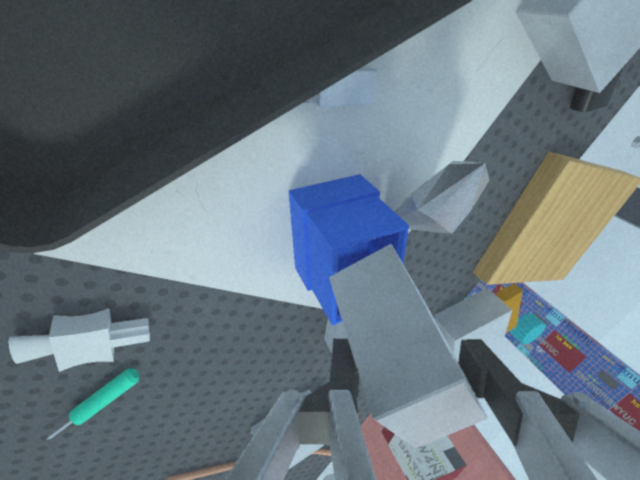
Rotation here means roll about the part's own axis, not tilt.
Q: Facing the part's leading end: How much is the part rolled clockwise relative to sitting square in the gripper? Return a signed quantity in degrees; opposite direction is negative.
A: 28.9

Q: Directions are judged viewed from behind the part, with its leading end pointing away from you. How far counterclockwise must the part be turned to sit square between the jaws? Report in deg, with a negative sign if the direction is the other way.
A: -28.9
